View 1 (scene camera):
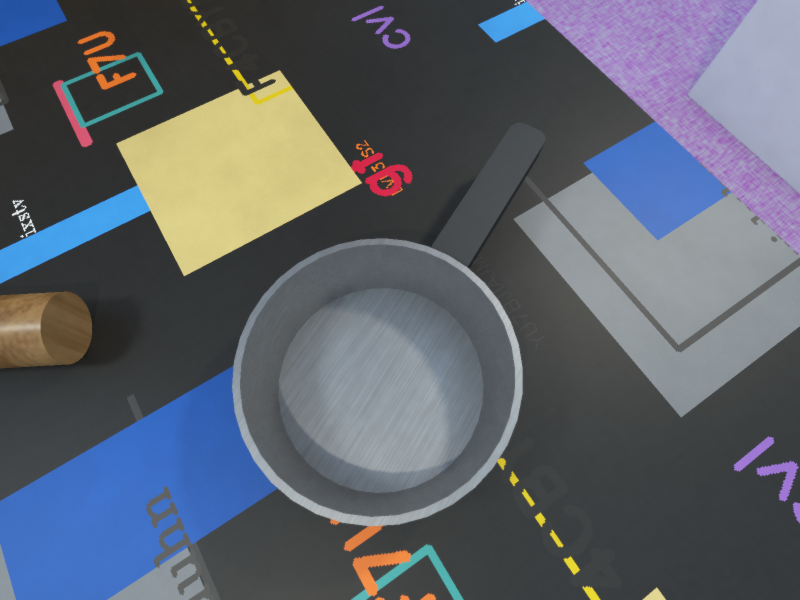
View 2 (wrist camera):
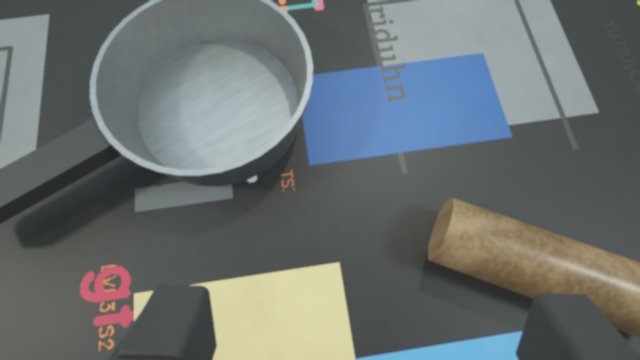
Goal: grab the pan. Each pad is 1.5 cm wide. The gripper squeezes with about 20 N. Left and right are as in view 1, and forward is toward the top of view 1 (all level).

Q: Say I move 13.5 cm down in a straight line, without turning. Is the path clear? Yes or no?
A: Yes
